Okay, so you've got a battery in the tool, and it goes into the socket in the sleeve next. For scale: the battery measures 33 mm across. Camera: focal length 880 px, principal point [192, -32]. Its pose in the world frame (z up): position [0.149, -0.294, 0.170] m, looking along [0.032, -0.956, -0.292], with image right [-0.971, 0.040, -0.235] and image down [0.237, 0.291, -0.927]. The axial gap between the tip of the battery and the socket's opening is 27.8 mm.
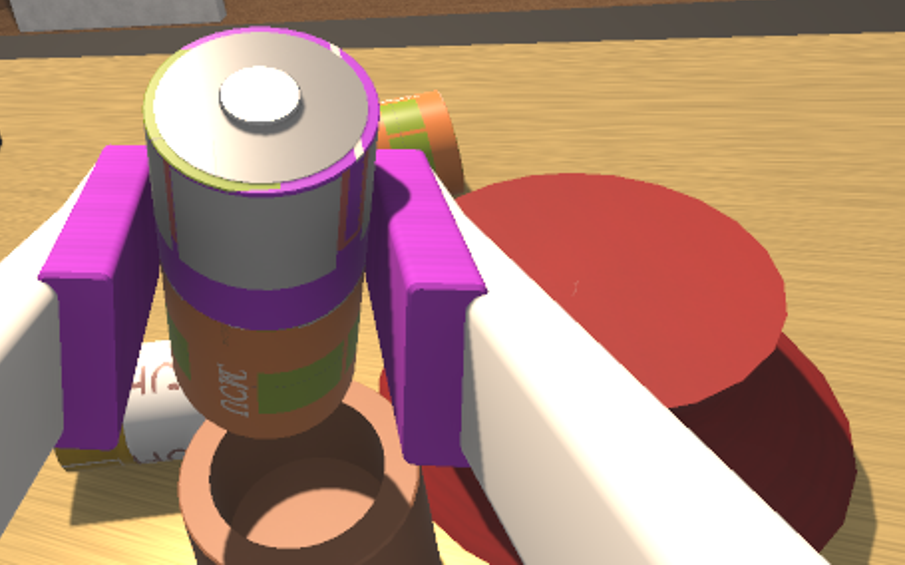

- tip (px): [262, 346]
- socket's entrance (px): [295, 464]
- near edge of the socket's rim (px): [316, 544]
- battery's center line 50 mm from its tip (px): [260, 154]
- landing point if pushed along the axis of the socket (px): [294, 464]
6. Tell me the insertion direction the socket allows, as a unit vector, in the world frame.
[0.00, 0.00, -1.00]
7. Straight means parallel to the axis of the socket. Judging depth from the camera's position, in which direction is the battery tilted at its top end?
Toward the camera's position
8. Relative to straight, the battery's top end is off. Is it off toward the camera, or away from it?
toward
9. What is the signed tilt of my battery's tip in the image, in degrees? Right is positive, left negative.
-8°
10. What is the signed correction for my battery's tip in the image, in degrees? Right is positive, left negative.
8°
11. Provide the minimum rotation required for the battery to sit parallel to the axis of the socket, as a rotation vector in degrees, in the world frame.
[18, 9, 0]
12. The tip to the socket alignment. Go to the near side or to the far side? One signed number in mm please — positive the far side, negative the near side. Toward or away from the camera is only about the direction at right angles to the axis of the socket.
0.0
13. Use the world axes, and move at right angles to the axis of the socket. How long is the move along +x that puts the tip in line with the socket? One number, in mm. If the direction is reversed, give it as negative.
-0.3
